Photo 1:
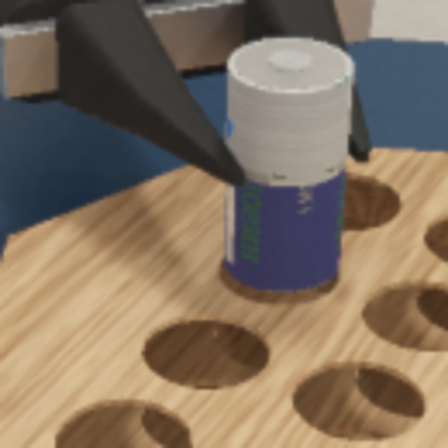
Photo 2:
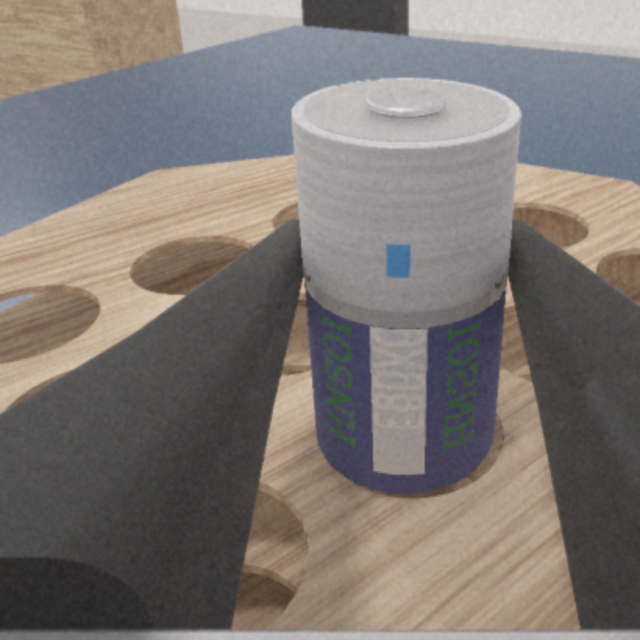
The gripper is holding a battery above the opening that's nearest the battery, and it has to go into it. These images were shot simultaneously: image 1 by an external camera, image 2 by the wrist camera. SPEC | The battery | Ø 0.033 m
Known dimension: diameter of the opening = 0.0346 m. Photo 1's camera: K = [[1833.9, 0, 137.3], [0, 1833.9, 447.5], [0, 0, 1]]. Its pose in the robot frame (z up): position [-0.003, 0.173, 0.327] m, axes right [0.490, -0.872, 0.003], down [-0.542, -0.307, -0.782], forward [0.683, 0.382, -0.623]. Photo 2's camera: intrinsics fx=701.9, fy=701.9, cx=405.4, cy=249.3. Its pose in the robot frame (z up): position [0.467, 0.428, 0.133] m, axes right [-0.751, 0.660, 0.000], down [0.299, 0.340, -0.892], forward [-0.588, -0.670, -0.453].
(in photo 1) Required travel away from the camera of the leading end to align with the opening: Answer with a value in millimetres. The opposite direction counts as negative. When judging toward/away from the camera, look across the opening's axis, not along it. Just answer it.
-1.9
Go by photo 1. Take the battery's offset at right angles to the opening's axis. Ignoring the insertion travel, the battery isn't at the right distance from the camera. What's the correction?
Bring it closer to the camera.
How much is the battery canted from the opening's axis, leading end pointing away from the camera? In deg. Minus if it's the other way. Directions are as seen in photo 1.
-1
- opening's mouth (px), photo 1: [278, 271]
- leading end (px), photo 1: [281, 262]
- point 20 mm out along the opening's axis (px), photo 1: [282, 210]
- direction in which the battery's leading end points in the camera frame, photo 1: [0.01, 0.80, 0.60]
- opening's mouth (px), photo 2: [412, 428]
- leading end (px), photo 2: [405, 426]
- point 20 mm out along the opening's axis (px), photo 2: [412, 340]
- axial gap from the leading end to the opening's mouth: 1.8 mm
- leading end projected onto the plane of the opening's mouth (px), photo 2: [405, 433]
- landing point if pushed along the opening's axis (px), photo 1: [281, 267]
